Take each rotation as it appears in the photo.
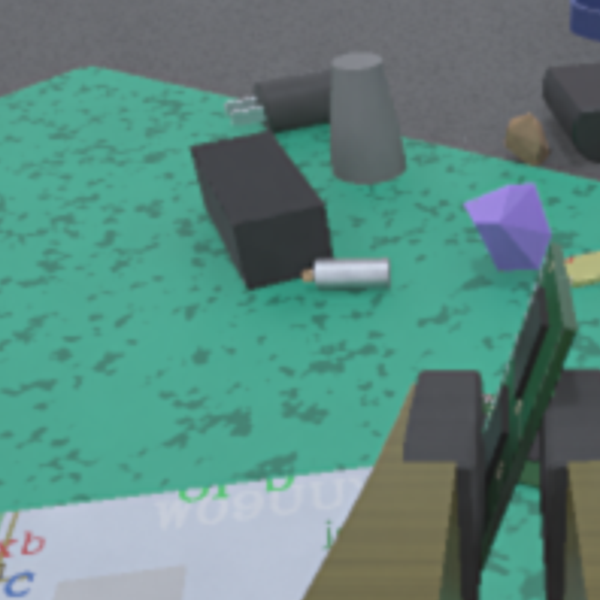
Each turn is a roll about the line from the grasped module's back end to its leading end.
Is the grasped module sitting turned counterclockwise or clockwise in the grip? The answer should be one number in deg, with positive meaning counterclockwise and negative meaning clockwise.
-19
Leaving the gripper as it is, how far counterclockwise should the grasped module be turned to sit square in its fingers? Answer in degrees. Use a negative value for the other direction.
+19
